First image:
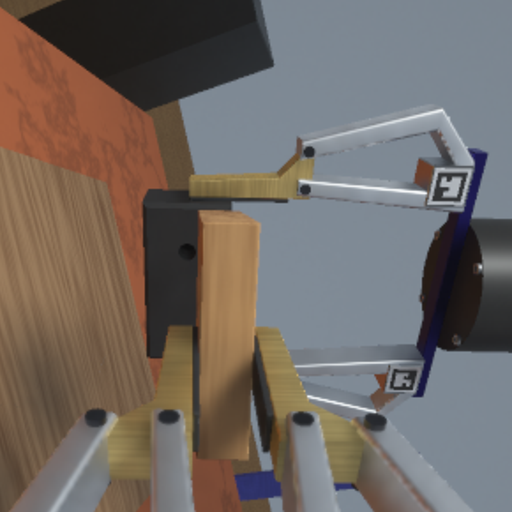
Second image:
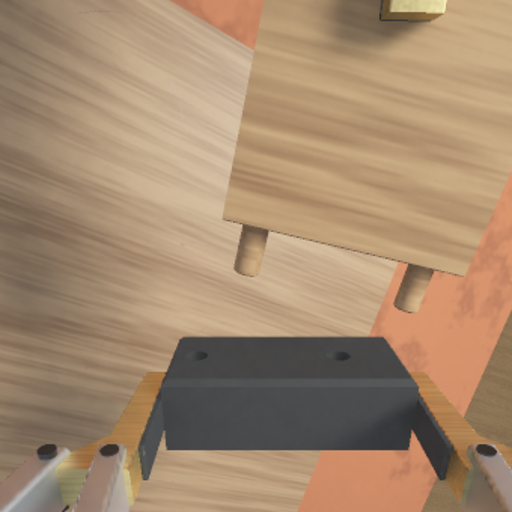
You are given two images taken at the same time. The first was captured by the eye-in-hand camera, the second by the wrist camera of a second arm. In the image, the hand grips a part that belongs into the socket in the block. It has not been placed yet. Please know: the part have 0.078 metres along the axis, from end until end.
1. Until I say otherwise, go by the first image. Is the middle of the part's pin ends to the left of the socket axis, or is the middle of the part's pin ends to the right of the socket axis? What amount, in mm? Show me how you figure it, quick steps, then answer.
Leading end at (214, 292), socket at (186, 301)
Gap along the axis ≈ 25.6 mm
Pushed straight in, it lands at (214, 268)
Its miss has a component of 25.8 px to the right
Scale that way ≈ 2.21 px/mm
Offset = 25.8 / 2.21 = 11.7 mm
Answer: right, 11.7 mm

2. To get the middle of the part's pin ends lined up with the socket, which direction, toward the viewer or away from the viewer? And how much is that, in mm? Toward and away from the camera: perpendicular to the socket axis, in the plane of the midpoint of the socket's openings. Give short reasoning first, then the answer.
The first image: leading end at (214, 292), socket at (186, 301)
The second image: leading end at (326, 291), socket at (267, 355)
Let g be the gap along the axis, d the offset away from the first image's camera, and s the offset to the right in the first image
s ≈ 11.7 mm
In the first image it looks -4.9 mm out along the axis: 0.43 g + 0.9 d - 0.05 s = -4.9
In the second image it looks 18.6 mm out along the axis: 0.92 g + 0.01 d - 0.4 s = 18.6
Solving: g = 25.5 mm, d = -17.0 mm
Answer: away, 17.0 mm

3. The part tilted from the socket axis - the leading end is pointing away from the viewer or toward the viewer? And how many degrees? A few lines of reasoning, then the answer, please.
Leading end at (214, 292)
50 mm back along its center line: (221, 322)
If it were straight, that would be at (213, 355)
The difference has a component of 31.2 px toward the viewer
At about 2.75 px/mm, that's 31.2 / 2.75 = 11.3 mm
Its rear end leans asin(11.3 / 50) = 13° that way, so its leading end points away from the viewer
Answer: away, 13°
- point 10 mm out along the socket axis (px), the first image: (185, 310)
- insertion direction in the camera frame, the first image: [0.04, -0.48, 0.88]
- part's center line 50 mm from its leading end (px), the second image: (387, 94)
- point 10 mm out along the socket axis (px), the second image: (267, 327)
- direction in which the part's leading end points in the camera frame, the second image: [-0.23, 0.87, 0.44]
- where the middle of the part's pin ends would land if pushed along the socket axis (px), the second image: (321, 371)

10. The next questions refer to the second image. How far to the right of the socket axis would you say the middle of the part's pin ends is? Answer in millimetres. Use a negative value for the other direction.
17.4

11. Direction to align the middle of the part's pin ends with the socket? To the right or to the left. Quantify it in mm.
left, 17.4 mm
